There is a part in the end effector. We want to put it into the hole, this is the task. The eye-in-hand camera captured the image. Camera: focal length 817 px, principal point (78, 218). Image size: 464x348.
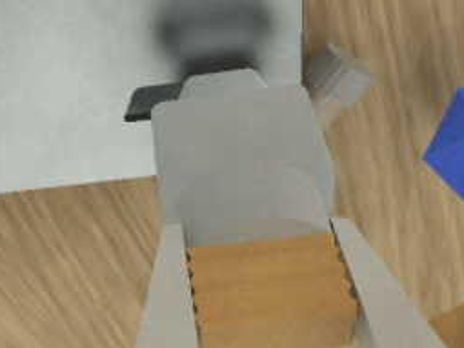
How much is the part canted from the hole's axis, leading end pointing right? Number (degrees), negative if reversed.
-1
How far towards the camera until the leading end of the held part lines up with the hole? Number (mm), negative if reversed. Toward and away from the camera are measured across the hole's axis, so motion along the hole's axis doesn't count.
-4
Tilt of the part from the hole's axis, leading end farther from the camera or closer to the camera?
farther
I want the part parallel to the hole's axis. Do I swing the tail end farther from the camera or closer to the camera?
farther
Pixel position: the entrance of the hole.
(170, 100)
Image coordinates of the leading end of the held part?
(221, 88)
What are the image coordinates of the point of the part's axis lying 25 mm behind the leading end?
(239, 171)
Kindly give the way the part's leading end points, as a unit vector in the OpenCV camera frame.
[0.01, -0.67, 0.74]
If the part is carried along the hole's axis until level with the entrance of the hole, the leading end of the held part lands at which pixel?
(219, 78)
